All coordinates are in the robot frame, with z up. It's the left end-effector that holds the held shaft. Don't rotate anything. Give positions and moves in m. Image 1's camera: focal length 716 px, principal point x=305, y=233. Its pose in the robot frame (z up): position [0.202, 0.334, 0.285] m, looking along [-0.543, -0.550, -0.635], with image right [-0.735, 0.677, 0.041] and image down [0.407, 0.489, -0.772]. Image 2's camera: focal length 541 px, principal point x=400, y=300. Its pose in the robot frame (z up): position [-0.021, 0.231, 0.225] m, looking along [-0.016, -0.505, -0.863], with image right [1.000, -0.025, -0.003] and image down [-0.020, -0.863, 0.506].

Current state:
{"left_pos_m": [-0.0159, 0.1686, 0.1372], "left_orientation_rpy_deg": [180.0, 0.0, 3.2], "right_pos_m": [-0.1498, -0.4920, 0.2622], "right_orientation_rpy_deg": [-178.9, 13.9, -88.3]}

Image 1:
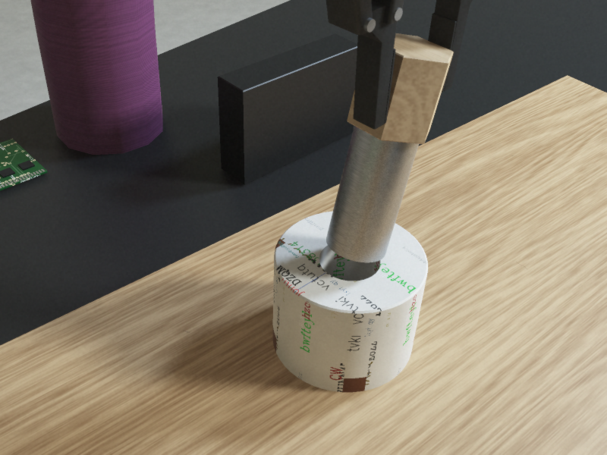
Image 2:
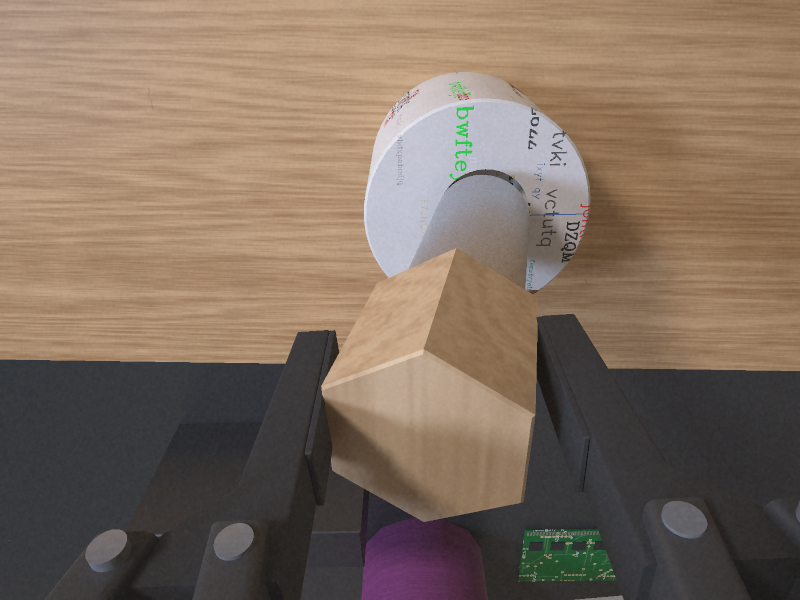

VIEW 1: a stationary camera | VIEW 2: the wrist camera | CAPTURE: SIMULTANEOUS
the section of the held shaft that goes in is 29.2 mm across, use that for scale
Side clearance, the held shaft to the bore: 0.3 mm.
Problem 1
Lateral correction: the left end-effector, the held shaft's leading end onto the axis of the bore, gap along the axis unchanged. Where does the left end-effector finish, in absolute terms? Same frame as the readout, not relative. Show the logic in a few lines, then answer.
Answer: Now at [-0.0159, 0.1686, 0.1372]
Move by [0.0016, -0.0015, 0.0000]
x: -0.0159 + 0.0016 = -0.0143
y: 0.1686 - 0.0015 = 0.1671
z: 0.1372 + 0.0000 = 0.1372
Final answer: [-0.0143, 0.1671, 0.1372]
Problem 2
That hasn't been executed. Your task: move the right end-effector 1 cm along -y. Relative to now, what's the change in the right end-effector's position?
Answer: [0.0000, -0.0100, 0.0000]
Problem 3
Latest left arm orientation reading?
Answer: [180.0, 0.0, 3.2]
